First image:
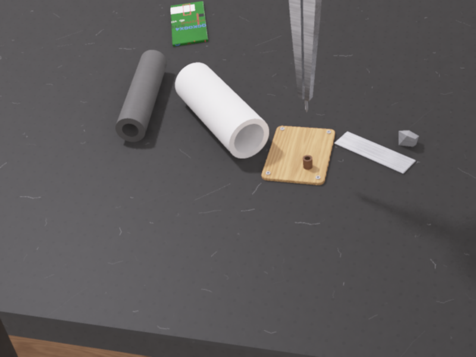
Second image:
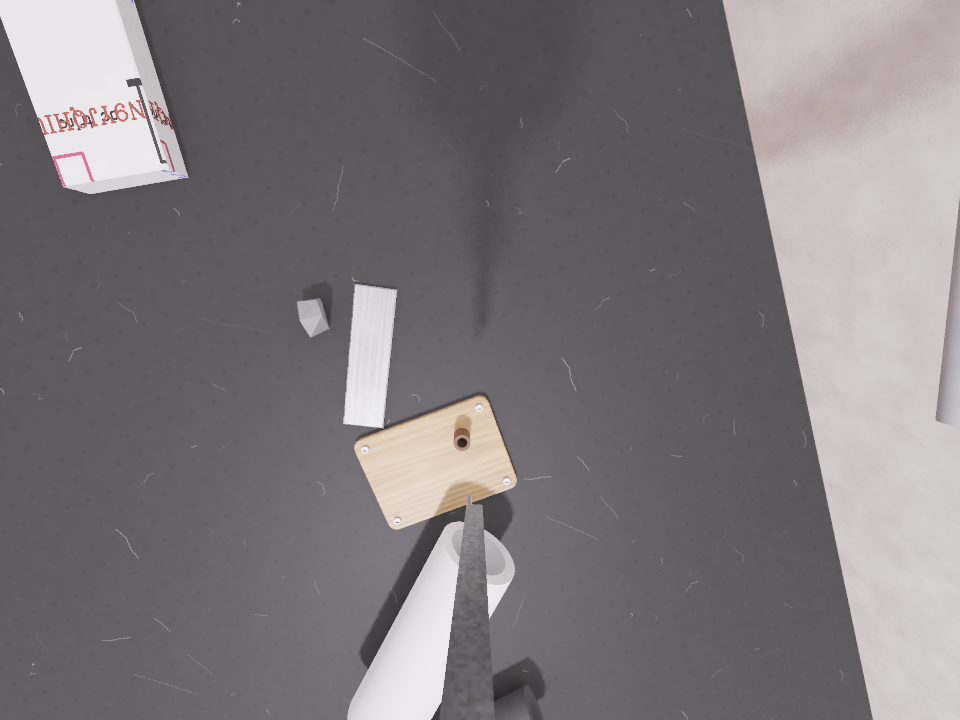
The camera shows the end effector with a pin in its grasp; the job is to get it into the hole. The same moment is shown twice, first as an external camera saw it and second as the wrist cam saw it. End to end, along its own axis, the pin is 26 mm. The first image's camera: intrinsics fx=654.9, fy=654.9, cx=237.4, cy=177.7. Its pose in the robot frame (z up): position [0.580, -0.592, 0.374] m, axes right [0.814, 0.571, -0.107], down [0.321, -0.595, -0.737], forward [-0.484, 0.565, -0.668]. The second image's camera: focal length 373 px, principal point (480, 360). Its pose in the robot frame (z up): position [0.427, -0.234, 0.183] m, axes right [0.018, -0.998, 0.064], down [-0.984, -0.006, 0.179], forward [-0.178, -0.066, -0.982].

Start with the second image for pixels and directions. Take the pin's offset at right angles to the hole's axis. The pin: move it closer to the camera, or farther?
Farther

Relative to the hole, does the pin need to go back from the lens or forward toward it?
Back from the lens, 2.0 mm.

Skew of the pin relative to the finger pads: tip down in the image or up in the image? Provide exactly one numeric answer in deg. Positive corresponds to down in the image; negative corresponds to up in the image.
0
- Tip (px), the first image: (306, 112)
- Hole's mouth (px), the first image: (307, 158)
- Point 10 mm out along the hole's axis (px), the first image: (307, 148)
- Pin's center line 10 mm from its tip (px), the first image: (306, 102)
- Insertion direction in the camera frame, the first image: [0.11, 0.74, 0.67]
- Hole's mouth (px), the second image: (462, 443)
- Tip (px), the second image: (468, 492)
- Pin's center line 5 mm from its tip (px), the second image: (468, 500)
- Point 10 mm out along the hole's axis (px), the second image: (462, 451)
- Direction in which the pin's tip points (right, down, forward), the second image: [-0.07, -0.17, 0.98]
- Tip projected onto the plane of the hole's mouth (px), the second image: (464, 438)
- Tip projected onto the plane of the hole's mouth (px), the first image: (308, 159)
